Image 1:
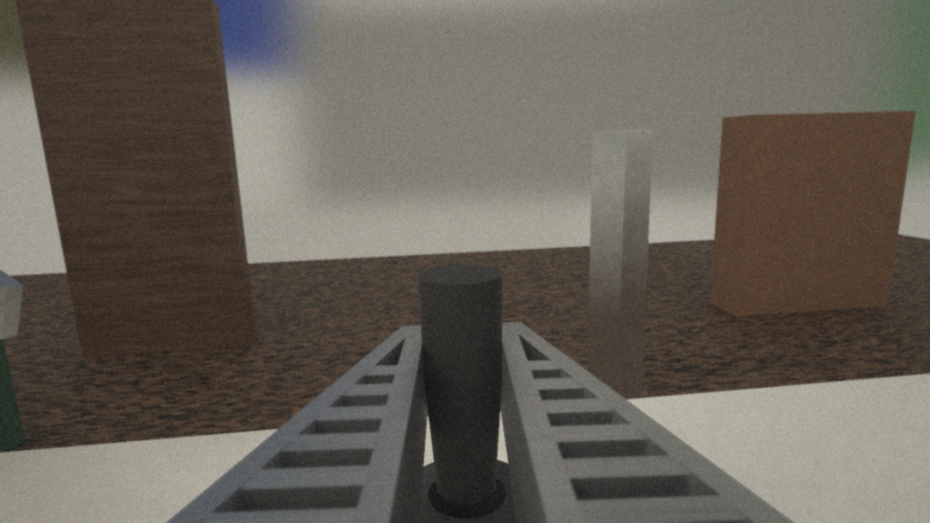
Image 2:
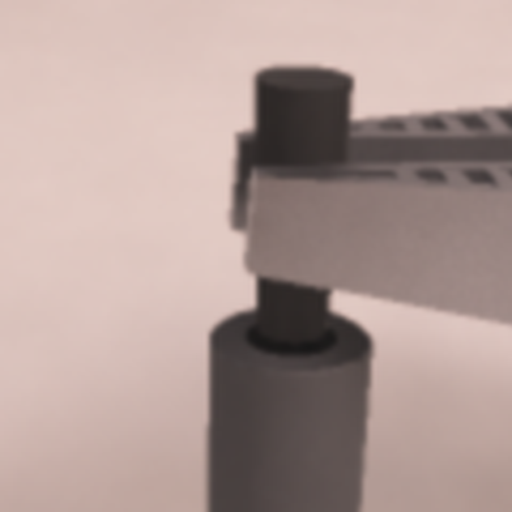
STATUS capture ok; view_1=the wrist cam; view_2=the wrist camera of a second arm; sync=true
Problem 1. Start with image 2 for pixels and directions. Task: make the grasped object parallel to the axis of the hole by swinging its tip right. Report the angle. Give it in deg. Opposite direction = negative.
0
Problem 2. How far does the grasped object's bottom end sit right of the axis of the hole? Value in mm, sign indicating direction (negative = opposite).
0.1
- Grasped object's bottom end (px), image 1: (466, 485)
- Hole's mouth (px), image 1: (466, 492)
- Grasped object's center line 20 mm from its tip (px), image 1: (463, 386)
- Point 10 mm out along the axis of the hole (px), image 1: (465, 444)
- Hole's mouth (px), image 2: (291, 336)
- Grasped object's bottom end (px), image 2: (292, 328)
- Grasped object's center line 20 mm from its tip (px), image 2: (297, 209)
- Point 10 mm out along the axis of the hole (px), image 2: (293, 278)
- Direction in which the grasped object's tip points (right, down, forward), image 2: [-0.06, 0.86, 0.51]
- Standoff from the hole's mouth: 1.6 mm
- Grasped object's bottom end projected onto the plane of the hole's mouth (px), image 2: (291, 337)
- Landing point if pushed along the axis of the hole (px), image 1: (466, 492)
